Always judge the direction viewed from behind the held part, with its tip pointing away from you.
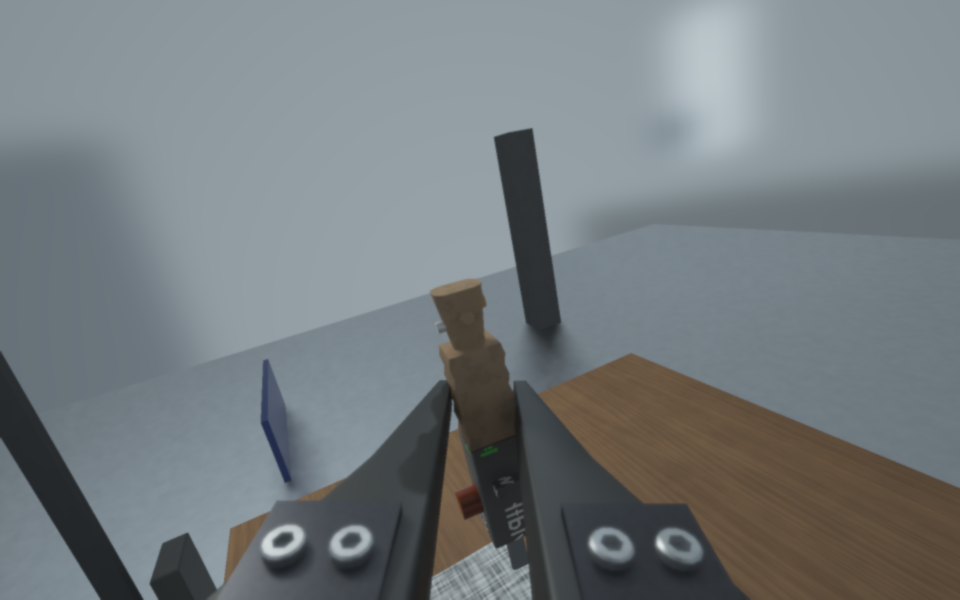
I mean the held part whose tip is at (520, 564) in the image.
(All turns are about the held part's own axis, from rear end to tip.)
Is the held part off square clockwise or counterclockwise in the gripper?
counterclockwise
